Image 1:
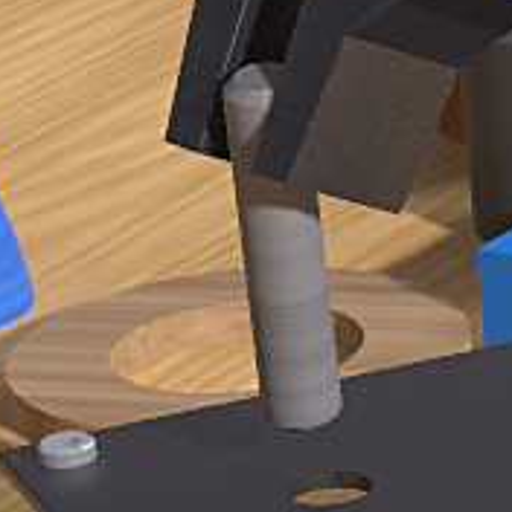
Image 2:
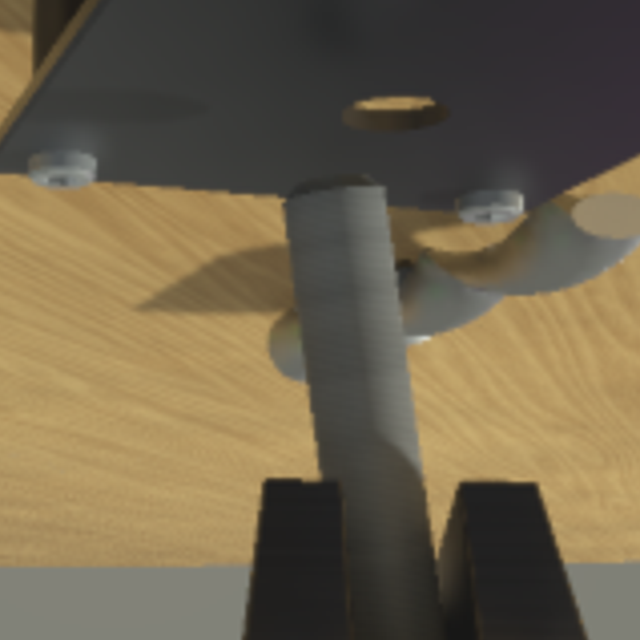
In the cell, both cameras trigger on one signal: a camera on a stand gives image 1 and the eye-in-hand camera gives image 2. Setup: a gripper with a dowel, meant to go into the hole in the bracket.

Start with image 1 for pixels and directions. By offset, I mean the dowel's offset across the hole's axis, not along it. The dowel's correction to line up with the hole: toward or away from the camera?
Toward

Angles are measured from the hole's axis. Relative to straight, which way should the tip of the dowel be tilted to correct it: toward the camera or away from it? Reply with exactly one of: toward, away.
toward

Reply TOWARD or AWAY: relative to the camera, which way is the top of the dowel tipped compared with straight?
TOWARD

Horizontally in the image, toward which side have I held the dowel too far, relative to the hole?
The left.

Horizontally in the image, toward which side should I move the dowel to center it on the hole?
The right.
